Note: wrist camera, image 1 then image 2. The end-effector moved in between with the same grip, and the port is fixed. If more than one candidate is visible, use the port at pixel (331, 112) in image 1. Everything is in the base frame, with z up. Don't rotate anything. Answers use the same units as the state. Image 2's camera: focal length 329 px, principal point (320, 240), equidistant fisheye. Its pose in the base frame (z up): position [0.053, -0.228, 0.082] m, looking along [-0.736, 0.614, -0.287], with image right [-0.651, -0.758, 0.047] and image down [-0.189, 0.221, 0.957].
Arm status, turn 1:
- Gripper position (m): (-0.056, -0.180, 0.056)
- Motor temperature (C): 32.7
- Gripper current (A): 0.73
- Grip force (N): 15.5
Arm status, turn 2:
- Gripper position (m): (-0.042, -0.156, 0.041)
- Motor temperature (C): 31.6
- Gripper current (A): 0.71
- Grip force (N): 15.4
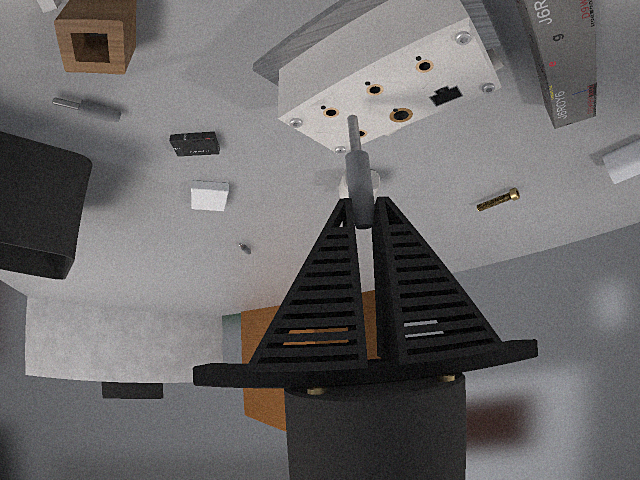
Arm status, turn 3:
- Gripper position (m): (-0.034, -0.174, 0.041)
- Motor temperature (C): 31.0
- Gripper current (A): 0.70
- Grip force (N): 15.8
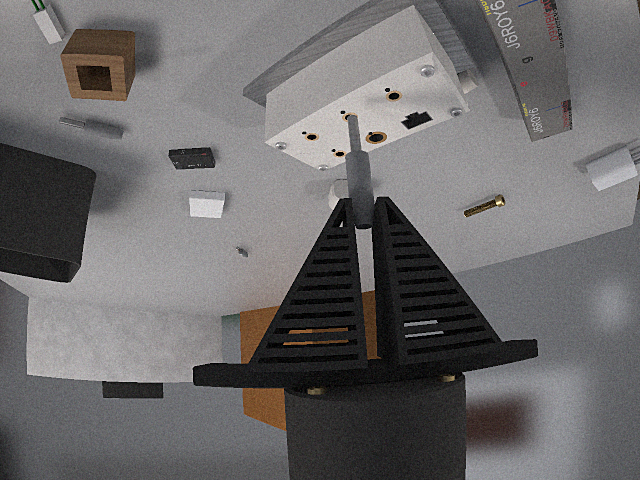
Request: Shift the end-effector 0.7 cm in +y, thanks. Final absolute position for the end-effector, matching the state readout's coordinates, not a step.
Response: (-0.034, -0.167, 0.041)
